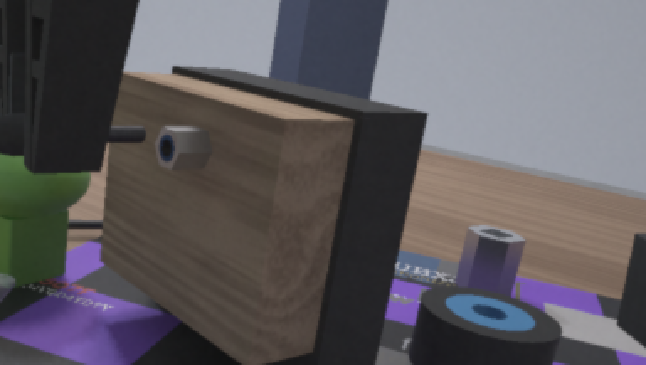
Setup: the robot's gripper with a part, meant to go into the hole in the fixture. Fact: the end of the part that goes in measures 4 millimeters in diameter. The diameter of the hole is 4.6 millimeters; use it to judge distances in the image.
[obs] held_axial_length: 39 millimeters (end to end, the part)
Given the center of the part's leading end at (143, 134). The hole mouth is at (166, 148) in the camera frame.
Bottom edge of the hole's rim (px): (166, 157)
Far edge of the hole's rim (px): (161, 148)
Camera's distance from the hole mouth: 17.3 cm
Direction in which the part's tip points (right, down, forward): [0.86, -0.07, 0.51]
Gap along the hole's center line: 5.2 mm
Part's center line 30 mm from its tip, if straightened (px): (24, 134)
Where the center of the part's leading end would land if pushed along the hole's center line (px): (161, 134)
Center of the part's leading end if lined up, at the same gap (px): (148, 148)

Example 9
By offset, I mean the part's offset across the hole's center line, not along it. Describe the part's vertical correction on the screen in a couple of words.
Move it down

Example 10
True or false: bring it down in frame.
True

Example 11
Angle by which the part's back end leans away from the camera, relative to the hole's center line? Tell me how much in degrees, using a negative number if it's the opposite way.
5

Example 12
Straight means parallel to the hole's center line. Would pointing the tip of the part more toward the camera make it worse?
Yes
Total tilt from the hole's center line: 5°
